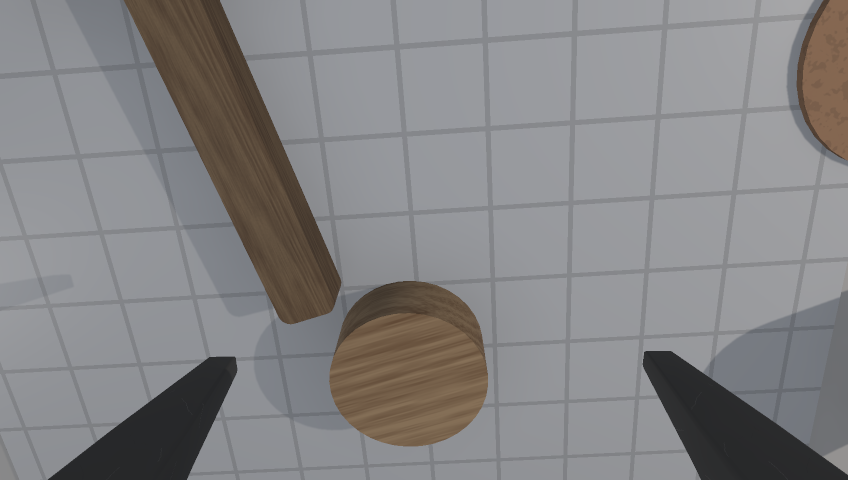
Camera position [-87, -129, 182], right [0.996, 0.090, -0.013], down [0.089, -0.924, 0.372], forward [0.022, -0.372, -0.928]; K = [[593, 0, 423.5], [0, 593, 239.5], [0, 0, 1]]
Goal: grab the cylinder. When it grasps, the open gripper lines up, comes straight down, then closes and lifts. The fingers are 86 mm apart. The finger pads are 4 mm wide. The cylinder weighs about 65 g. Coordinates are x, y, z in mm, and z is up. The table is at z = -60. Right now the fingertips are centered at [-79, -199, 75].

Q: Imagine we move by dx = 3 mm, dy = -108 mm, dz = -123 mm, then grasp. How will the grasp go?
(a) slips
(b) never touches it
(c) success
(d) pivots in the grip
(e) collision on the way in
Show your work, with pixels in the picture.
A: Open fingertips: [328, 410] and [510, 408]
Their height above the table: 12 mm
Way in: clear.
The fingers overlap it by 18 mm from their tips.
They meet a corner or a slope.
That's too steep for friction to hold.
Answer: a
